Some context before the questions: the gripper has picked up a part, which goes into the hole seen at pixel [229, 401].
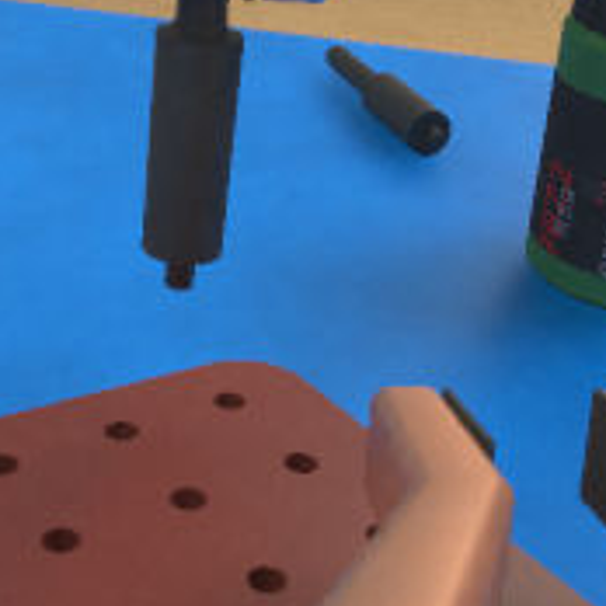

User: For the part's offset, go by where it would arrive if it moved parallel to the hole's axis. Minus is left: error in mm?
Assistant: -9 mm
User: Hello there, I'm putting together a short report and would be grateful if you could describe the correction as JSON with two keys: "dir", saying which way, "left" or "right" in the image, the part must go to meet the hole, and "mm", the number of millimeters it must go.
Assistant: {"dir": "right", "mm": 9}
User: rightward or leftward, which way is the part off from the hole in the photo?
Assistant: leftward
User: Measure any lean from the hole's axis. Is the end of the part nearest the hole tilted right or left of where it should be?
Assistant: left
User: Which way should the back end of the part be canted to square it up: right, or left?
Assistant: It should be canted left.
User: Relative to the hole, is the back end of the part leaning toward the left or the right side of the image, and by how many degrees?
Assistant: Toward the right side, 2 degrees
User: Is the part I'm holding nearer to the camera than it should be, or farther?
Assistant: It's farther than it should be.
